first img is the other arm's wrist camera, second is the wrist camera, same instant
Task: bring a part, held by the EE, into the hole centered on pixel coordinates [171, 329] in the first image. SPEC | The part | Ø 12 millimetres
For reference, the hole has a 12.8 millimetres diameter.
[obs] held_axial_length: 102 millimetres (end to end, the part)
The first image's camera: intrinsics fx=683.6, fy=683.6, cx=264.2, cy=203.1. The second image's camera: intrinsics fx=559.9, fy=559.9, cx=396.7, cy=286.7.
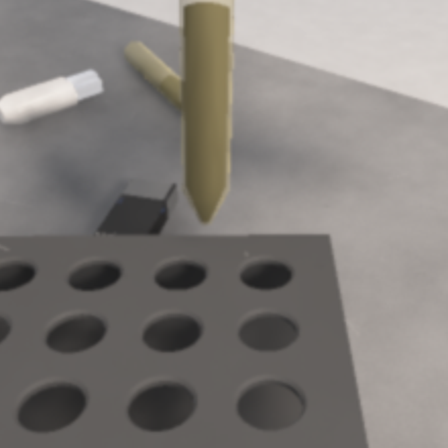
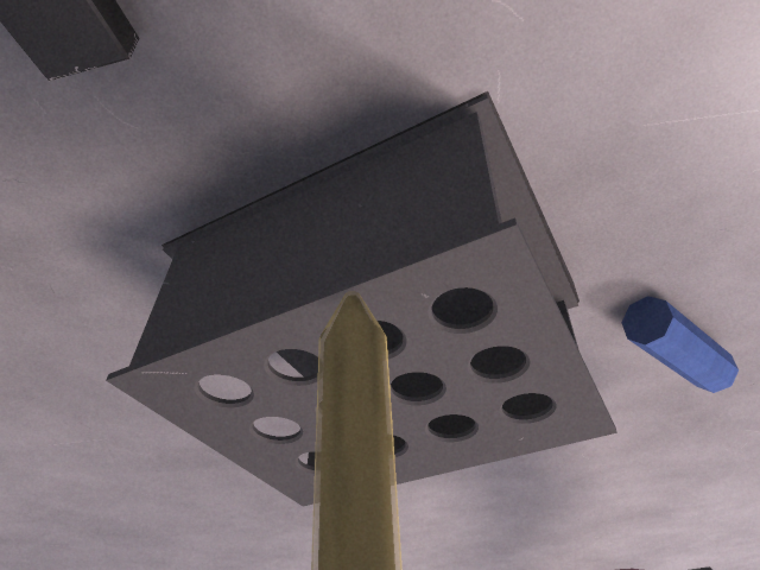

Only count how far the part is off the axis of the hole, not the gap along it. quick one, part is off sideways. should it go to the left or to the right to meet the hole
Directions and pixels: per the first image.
to the left
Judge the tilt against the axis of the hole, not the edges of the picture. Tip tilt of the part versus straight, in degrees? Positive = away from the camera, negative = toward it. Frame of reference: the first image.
+3.4°
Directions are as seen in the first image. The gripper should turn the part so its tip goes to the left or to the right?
So the tip goes to the right.
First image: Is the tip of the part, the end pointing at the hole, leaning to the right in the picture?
No
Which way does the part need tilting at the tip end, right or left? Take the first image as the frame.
Right
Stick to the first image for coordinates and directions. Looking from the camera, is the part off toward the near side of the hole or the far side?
Far side
